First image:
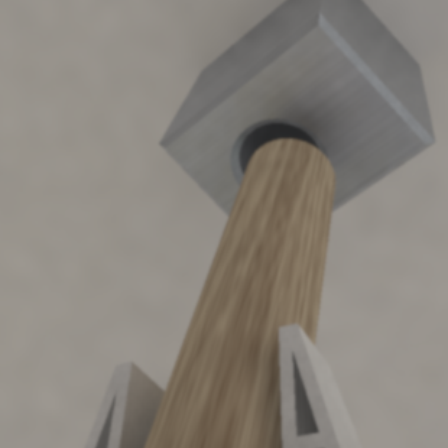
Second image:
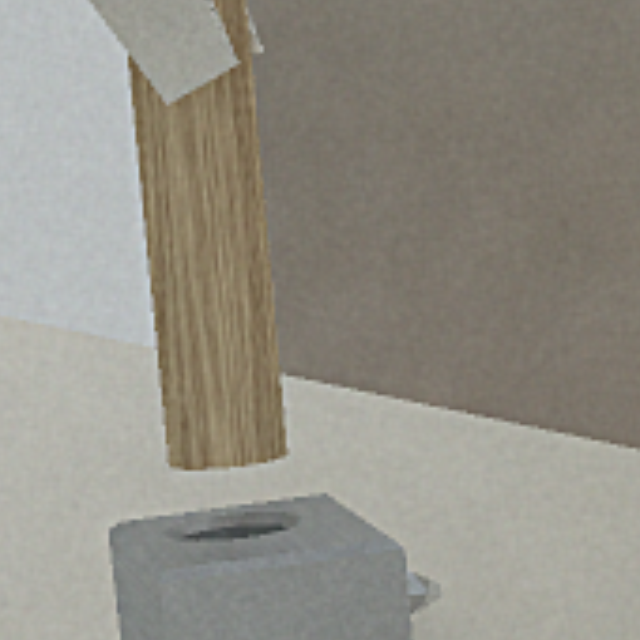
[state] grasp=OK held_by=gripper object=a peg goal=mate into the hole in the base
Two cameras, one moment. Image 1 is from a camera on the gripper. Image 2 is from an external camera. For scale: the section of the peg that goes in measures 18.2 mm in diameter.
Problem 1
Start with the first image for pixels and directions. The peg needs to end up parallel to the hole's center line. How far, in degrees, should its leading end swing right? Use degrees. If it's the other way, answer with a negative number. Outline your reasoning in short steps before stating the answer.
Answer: Leading end at (290, 179)
50 mm back along its center line: (248, 350)
If it were straight, that would be at (258, 348)
The difference has a component of 9.0 px left
At about 7.13 px/mm, that's 9.0 / 7.13 = 1.3 mm
Its tail end leans asin(1.3 / 50) = 1° that way, so its leading end points right
Answer: -1
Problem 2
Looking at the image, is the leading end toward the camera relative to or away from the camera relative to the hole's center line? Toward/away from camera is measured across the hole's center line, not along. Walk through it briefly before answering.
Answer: The first image: leading end at (290, 179), hole at (279, 164)
The second image: leading end at (228, 459), hole at (232, 526)
Let g be the gap along the axis, d the offset away from the first image's camera, and s the offset to the right in the first image
s ≈ 3.0 mm
In the first image it looks 2.4 mm out along the axis: 0.47 g + 0.88 d - 0.02 s = 2.4
In the second image it looks 10.1 mm out along the axis: 0.98 g + 0.12 d - 0.13 s = 10.1
Solving: g = 11.1 mm, d = -3.1 mm
Answer: Toward
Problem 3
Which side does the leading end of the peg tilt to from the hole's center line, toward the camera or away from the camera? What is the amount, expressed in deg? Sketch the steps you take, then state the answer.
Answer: If it were straight, the peg would be seen about 29° from end-on
It's seen about 30° from end-on
Its tail end leans 30 - 29 = 1° away from the camera, so its leading end points toward the camera
Answer: 1 deg toward
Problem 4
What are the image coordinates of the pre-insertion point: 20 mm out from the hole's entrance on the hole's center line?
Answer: (268, 211)
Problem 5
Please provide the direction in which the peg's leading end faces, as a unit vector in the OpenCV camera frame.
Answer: [0.23, -0.34, 0.91]
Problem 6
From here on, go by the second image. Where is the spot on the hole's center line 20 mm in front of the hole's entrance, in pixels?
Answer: (219, 397)
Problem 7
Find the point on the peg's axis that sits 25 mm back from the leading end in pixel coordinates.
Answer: (212, 294)
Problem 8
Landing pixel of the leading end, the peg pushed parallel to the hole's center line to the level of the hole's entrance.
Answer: (235, 531)
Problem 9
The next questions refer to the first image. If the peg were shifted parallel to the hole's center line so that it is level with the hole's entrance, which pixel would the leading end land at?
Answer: (295, 154)
